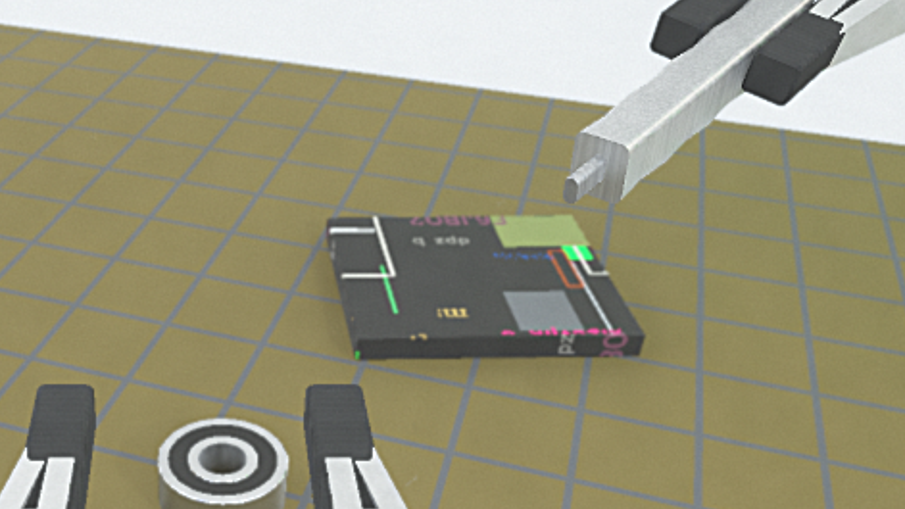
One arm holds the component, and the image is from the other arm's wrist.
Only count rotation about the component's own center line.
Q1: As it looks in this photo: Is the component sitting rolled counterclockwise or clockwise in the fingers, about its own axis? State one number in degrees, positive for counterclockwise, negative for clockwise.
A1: 8
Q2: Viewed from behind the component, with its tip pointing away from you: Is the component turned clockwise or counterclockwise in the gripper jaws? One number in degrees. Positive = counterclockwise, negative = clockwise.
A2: -8
